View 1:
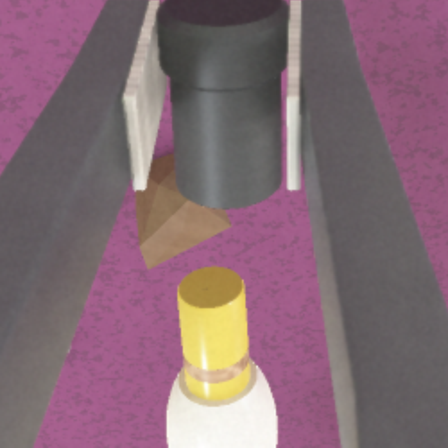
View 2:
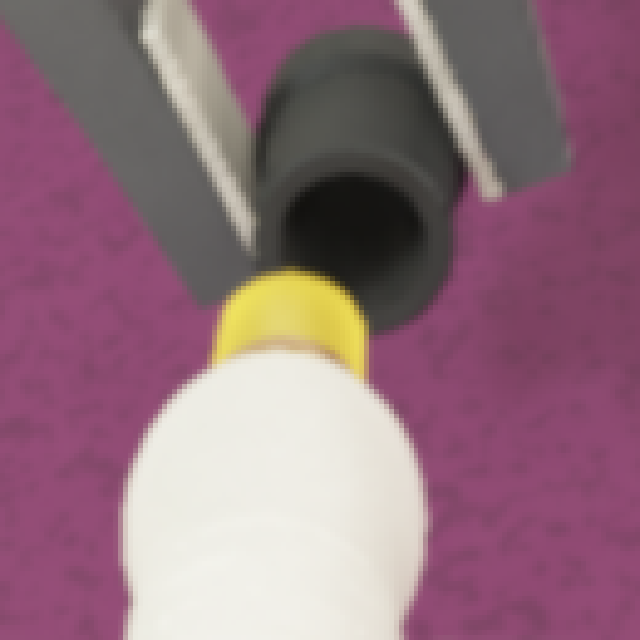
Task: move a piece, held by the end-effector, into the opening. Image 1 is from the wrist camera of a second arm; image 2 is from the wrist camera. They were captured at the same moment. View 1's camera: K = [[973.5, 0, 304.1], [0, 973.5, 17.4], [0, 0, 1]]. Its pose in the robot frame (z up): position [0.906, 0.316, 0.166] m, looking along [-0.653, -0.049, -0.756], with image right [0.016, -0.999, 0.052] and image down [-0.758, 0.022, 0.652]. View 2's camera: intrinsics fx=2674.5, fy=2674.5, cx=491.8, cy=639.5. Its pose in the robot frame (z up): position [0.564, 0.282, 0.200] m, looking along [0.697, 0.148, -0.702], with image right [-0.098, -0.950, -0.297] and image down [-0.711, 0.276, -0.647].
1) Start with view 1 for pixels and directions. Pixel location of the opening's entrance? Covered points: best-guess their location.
(229, 179)

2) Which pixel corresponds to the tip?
(210, 286)

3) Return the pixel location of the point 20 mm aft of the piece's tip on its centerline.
(217, 367)

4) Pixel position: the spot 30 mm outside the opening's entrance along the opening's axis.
(234, 310)

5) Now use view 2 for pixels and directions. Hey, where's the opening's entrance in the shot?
(353, 244)

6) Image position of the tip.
(292, 340)

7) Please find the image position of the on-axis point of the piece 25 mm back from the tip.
(281, 462)

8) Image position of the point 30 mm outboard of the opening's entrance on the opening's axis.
(339, 373)

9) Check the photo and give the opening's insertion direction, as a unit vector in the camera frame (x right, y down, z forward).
[-0.01, -0.49, 0.87]

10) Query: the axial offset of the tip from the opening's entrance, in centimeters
2.30

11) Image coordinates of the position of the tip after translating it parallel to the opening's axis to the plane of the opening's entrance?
(305, 244)

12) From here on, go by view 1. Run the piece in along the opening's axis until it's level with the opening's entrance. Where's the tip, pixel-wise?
(205, 184)

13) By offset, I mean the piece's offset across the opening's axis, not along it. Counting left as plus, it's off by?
4.3 mm

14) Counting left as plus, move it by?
-4.3 mm

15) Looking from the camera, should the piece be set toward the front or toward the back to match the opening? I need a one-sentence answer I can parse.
It should be set toward the back.

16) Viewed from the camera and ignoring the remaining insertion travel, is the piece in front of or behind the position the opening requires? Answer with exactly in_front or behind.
in_front

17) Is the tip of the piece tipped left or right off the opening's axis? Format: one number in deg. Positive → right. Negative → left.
-1
